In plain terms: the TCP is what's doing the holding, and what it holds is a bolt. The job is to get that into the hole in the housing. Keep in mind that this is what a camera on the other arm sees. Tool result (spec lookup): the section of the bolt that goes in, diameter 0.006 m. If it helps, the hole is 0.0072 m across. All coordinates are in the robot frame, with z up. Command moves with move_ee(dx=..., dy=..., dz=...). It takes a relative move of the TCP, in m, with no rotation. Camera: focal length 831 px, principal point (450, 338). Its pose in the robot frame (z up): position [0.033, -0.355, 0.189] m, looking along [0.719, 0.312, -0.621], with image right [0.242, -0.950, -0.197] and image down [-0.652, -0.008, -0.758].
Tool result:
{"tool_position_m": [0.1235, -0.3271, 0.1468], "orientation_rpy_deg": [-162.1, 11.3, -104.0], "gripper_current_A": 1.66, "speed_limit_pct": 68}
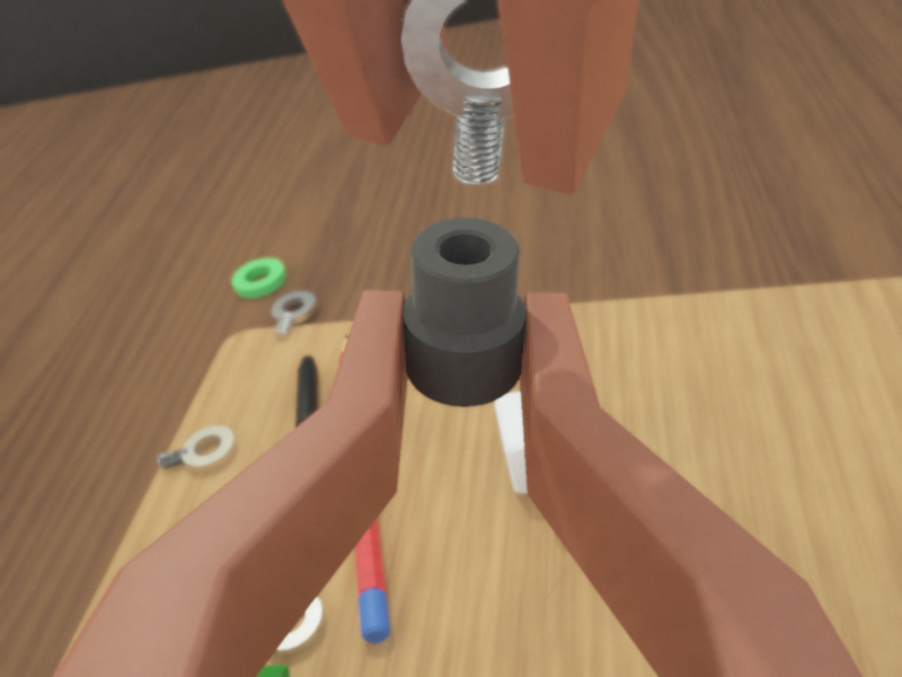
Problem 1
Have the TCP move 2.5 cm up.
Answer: move_ee(dx=0.0000, dy=0.0000, dz=0.0250)
